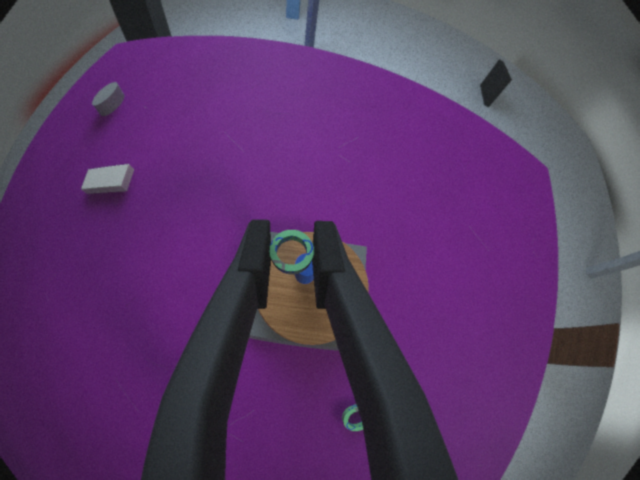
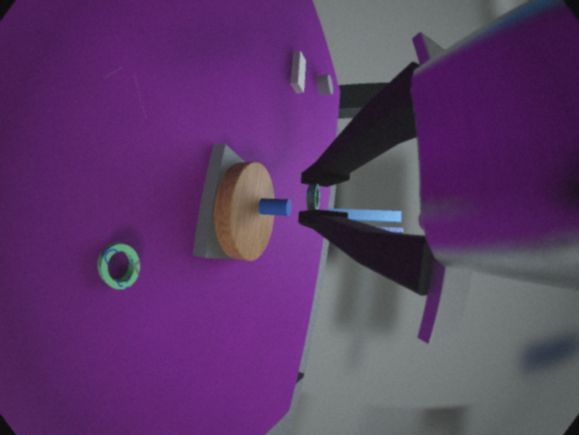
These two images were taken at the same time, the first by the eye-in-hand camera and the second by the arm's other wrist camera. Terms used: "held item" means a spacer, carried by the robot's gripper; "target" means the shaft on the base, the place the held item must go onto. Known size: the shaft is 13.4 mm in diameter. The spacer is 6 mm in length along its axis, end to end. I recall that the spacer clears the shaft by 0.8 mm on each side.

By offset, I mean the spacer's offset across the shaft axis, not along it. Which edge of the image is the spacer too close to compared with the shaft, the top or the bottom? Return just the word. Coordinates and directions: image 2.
top

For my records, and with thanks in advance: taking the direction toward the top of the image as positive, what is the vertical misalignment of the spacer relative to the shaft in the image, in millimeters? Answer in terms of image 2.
+8.6 mm

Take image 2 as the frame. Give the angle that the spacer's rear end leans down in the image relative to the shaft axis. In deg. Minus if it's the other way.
0

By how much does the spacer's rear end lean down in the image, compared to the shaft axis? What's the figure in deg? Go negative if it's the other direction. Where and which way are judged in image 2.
0

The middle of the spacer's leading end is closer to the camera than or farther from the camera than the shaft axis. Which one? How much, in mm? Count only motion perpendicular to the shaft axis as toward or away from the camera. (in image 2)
1.7 mm farther

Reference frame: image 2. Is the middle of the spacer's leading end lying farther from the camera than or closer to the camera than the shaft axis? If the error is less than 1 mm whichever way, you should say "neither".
Farther

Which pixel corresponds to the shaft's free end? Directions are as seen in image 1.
x=306, y=264

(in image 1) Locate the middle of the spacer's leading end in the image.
x=291, y=254

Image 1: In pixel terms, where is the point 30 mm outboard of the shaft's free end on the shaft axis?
x=311, y=246

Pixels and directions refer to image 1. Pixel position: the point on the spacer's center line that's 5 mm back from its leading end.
x=291, y=250

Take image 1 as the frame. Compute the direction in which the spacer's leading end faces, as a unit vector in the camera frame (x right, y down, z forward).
[-0.11, 0.38, 0.92]

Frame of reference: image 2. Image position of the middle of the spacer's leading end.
x=309, y=197

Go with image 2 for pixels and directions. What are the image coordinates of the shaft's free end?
x=288, y=207

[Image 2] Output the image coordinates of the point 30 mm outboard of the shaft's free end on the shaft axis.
x=327, y=209

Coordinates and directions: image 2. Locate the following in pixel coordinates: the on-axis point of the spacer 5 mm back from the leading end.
x=315, y=197

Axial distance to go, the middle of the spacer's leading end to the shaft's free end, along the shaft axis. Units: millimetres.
15.4 mm

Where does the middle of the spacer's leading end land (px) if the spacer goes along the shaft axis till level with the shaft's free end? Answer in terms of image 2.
x=290, y=196

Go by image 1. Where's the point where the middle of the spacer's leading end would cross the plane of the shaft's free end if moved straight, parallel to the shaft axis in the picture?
x=291, y=262
